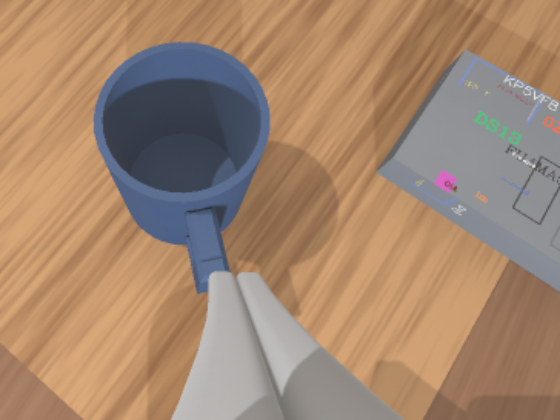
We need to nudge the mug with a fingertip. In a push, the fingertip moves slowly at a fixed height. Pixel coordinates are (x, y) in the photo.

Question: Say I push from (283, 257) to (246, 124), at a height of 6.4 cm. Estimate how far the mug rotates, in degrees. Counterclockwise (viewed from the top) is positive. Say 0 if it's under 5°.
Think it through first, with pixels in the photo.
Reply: In the photo, it goes mostly up.
The center of mass is at (185, 173). Projected to the push's height, it's at (185, 153).
The push's line passes right of the center of mass.
Pushing up, right of the center of mass, turns it counterclockwise.
Answer: 29
